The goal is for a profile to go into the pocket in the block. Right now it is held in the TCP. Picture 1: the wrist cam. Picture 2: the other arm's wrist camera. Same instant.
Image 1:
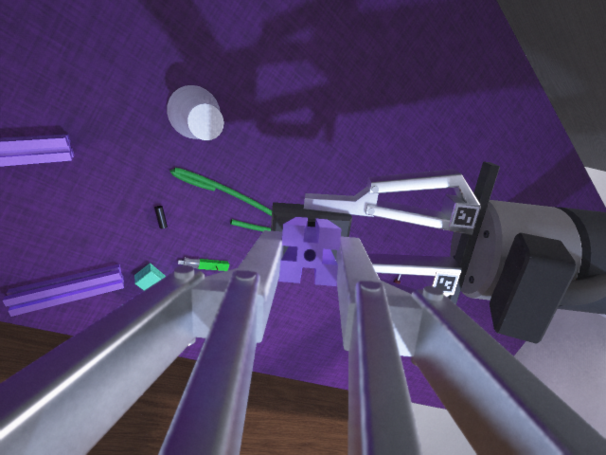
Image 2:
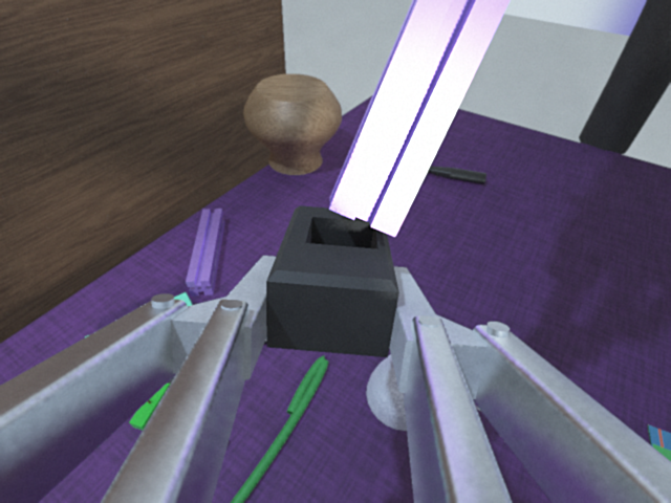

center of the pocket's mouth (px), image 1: (306, 236)
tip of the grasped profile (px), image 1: (310, 233)
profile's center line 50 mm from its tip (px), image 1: (310, 241)
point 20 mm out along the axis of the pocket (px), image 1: (310, 249)
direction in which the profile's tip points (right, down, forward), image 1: [0.02, -0.06, 1.00]
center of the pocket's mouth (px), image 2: (342, 231)
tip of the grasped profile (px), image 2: (360, 215)
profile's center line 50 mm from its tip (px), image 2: (436, 45)
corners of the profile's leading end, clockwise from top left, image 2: (329, 197), (385, 220), (395, 236), (329, 209)
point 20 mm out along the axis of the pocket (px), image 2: (348, 168)
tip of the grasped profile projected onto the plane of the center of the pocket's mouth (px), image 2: (358, 234)
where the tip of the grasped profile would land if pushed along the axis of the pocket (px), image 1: (309, 229)
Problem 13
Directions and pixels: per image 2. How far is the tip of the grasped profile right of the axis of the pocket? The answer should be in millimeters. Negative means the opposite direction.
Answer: 4.9
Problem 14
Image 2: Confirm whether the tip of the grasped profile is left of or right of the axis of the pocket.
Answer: right
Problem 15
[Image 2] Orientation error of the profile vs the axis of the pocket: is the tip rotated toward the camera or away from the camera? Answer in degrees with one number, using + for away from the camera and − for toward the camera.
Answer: -10
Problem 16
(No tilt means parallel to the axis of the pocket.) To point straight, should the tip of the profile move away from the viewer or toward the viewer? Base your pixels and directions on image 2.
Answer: away
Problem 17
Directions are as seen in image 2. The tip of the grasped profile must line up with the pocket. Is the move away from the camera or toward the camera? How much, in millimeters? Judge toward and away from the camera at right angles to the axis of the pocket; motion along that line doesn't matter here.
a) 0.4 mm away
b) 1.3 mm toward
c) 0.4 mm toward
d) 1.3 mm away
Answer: d
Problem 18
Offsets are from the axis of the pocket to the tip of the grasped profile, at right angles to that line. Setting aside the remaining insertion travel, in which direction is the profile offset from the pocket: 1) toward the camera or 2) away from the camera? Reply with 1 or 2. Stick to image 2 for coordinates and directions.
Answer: 1
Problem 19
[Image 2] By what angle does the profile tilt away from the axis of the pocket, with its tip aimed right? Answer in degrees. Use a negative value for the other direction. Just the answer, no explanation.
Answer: -18
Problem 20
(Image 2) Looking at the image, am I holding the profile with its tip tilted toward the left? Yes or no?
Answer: Yes
